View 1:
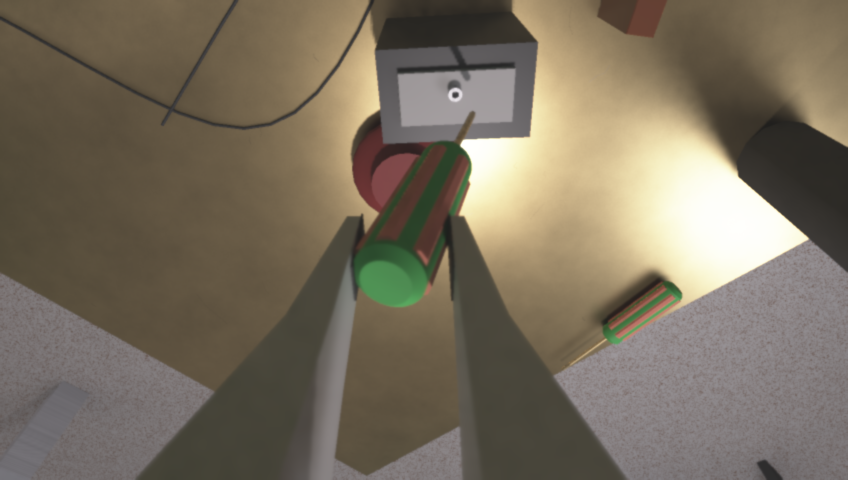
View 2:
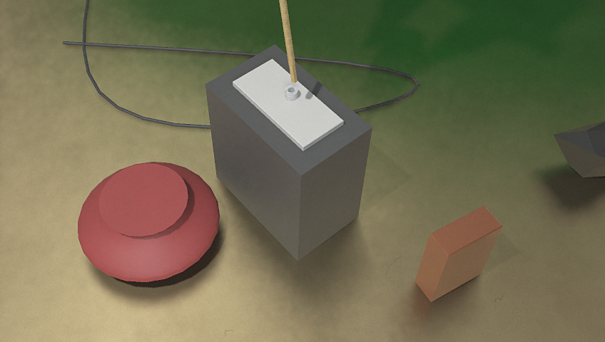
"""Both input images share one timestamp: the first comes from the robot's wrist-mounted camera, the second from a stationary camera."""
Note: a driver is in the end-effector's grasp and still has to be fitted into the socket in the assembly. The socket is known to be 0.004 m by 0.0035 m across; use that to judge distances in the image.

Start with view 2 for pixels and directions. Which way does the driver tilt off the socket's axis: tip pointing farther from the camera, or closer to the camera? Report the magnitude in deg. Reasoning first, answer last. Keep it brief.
If it were straight, the driver would be seen about 44° from end-on
It's seen about 56° from end-on
Its tail end leans 56 - 44 = 12° farther from the camera, so its tip points closer to the camera
So: Closer, 12 deg
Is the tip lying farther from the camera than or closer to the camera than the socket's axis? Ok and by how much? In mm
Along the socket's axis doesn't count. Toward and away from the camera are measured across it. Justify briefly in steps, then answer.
View 2: tip at (294, 81), socket at (291, 90)
View 1: tip at (472, 113), socket at (455, 94)
Let g be the gap along the axis, d the offset away from view 2's camera, and s the offset to the right in view 2
s ≈ 1.5 mm
In view 2 it looks 4.3 mm out along the axis: 0.68 g + 0.73 d = 4.3
In view 1 it looks 10.0 mm out along the axis: 0.31 g - 0.73 d - 0.62 s = 10.0
Solving: g = 15.4 mm, d = -8.4 mm
So: Closer, 8.4 mm
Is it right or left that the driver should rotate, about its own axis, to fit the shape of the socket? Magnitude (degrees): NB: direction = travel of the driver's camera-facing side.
Unclear from this view: somewhere between 13 deg left and 23 deg right. I'd look again from closer, or from another side.
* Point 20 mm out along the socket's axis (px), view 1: (457, 108)
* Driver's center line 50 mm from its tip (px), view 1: (451, 154)
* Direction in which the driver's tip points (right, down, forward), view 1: [0.26, -0.53, 0.81]
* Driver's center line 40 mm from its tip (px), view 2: (284, 9)
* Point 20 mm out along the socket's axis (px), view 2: (291, 62)
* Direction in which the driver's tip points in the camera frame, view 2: [0.11, 0.74, 0.66]
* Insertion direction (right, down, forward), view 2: [-0.02, 0.59, 0.80]
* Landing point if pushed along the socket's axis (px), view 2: (293, 102)
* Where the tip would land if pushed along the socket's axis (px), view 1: (470, 103)
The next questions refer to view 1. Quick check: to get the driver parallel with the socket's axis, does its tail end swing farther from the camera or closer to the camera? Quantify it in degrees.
Farther, 5 deg
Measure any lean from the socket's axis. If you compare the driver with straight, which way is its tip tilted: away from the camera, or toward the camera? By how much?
Away from the camera, 5 degrees
